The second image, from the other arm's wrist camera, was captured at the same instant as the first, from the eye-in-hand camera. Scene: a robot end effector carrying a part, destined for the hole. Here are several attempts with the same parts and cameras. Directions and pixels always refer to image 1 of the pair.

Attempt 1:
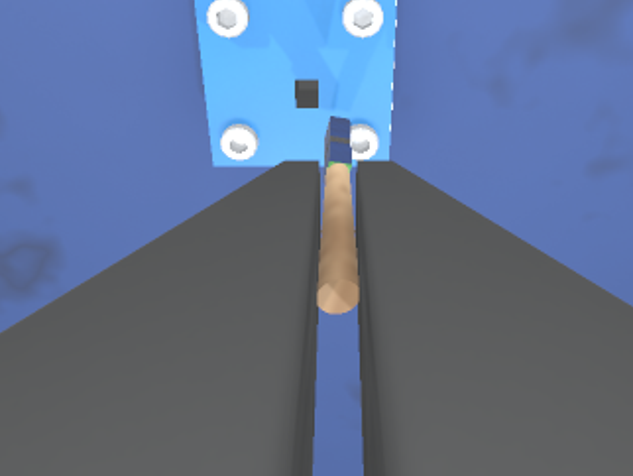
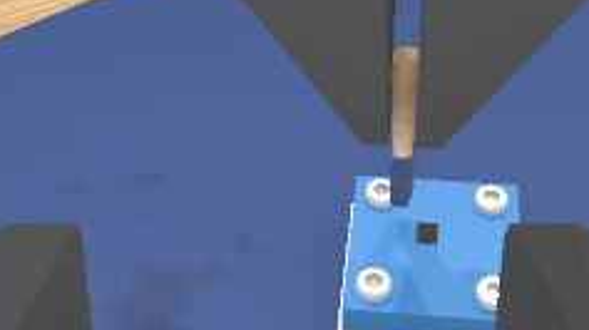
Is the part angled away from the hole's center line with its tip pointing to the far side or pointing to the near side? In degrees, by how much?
10° to the near side
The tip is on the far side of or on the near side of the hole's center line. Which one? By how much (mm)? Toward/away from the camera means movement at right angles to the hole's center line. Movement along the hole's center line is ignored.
4 mm to the far side
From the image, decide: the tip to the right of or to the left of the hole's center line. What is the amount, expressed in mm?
6 mm right
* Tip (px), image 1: x=337, y=127
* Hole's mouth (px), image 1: x=306, y=94
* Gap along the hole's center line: 5 mm

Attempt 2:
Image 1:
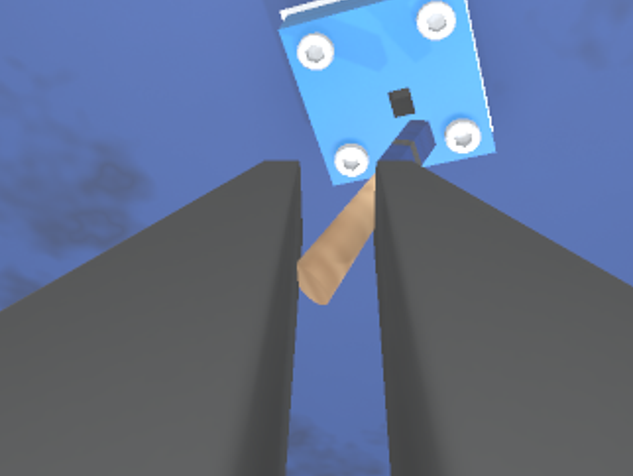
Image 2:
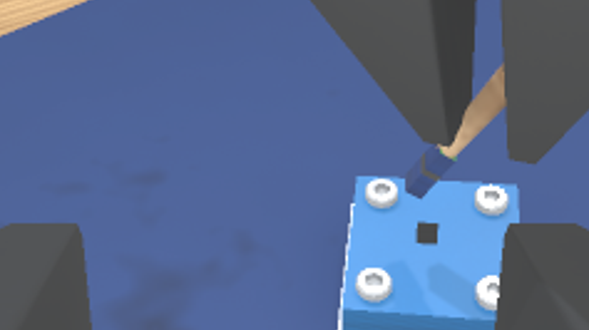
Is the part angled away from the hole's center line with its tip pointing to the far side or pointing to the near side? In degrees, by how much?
10° to the near side
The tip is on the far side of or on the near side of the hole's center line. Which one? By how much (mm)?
0 mm
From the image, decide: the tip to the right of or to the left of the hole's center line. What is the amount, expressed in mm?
3 mm right
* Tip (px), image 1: x=423, y=131
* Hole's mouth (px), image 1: x=401, y=102
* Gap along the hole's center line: 13 mm
